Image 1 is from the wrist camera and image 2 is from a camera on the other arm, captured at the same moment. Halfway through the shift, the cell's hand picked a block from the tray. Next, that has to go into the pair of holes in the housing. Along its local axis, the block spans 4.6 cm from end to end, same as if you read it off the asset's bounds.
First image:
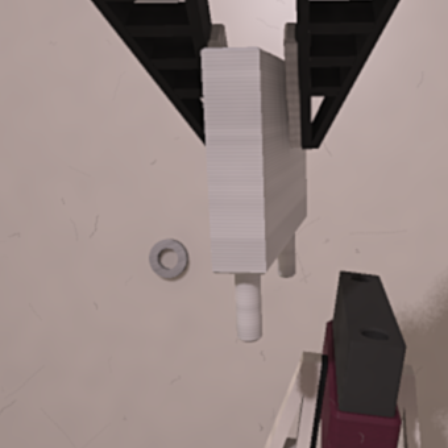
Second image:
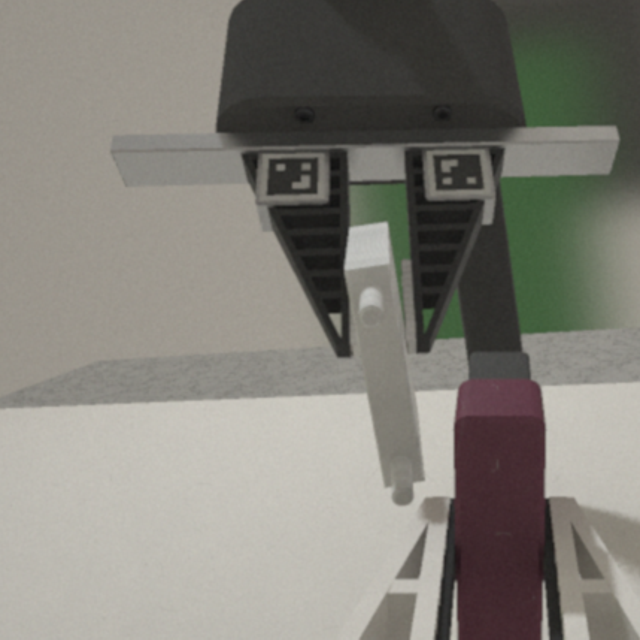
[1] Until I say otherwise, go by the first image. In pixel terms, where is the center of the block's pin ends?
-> (271, 302)

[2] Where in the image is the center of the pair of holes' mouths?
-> (367, 302)

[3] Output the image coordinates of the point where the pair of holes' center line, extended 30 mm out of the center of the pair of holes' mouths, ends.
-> (388, 165)

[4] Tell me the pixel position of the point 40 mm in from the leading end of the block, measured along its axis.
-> (265, 95)

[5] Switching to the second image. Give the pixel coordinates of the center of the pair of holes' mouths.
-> (499, 471)

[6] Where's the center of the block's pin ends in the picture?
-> (387, 411)

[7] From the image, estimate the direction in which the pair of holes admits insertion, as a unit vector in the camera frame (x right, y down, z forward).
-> [0.00, 0.30, -0.95]

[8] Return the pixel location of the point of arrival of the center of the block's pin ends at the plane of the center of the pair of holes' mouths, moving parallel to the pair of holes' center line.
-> (386, 414)

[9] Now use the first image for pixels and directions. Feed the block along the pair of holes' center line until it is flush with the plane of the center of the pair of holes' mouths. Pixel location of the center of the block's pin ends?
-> (270, 307)

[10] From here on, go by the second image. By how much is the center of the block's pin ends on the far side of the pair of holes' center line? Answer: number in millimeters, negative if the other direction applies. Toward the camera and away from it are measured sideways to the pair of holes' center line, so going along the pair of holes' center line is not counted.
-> -8.6

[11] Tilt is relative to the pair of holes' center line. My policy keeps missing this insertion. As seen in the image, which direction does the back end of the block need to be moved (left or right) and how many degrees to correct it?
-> Right, 8.3 degrees

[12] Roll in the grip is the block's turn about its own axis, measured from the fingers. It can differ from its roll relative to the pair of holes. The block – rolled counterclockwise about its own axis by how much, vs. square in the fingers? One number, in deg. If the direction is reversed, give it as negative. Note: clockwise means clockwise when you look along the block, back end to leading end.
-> -6.5

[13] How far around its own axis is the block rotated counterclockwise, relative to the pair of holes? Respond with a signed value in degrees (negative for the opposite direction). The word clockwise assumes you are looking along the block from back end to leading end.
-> -6.5
